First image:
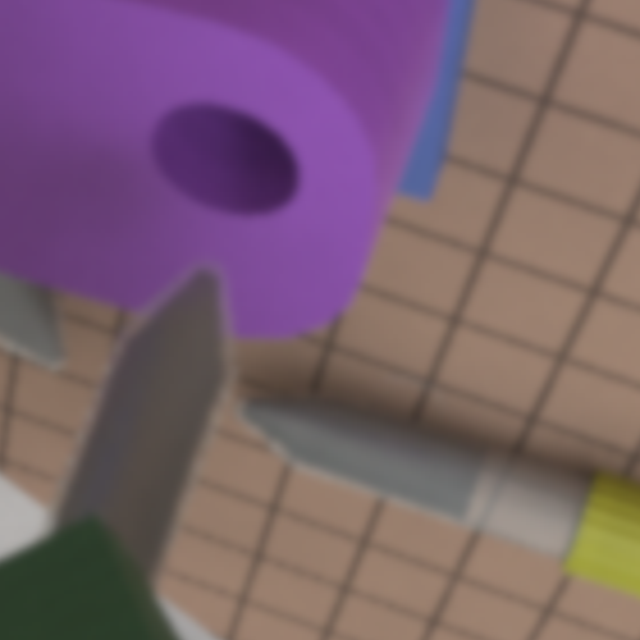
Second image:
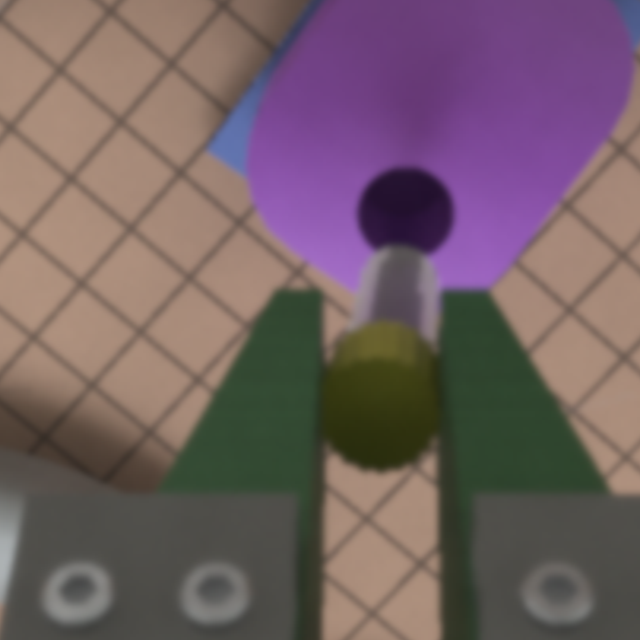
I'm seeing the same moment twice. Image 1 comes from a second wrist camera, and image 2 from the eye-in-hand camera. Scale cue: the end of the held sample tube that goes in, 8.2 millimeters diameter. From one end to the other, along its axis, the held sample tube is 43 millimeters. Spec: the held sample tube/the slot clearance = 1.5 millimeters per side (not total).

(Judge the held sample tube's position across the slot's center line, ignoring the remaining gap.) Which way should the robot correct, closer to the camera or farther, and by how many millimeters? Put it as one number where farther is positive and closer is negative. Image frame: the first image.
+1 mm

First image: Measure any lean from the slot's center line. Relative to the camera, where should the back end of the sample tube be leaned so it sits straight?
Toward the camera

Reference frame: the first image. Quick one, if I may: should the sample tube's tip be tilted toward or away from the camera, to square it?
Away

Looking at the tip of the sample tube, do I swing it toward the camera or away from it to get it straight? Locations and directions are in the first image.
Away

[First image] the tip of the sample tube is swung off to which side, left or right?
left

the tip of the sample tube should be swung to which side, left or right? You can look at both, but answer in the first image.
right

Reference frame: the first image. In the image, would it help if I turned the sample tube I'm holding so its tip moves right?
Yes

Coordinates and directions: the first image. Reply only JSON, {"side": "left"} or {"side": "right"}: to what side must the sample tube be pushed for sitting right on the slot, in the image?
{"side": "left"}

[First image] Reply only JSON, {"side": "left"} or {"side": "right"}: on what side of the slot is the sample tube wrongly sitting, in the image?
{"side": "right"}

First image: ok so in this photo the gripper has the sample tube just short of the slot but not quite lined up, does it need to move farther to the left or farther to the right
farther to the left
